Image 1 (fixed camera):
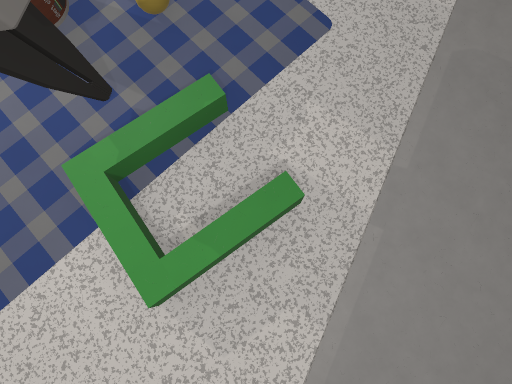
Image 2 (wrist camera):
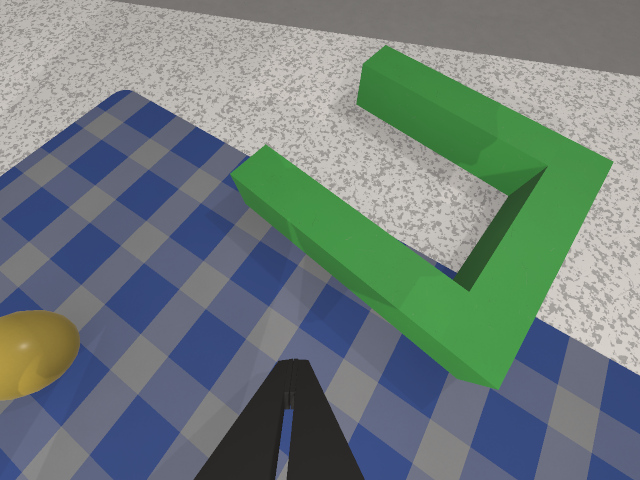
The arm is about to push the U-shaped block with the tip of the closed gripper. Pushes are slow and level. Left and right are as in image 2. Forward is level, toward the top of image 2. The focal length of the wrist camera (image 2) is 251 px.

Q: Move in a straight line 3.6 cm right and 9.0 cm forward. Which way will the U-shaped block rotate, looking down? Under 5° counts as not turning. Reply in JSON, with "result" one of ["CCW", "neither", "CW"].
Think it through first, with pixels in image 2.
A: The push goes from [293, 365] to [365, 186].
In image 2, it goes mostly up.
The center of mass is at [436, 197].
The push's line passes left of the center of mass.
Pushing up, left of the center of mass, turns it clockwise.
Answer: {"result": "CW"}

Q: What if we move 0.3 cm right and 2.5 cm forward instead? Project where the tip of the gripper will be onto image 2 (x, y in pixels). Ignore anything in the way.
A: [303, 306]

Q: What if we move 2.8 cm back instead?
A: [291, 446]
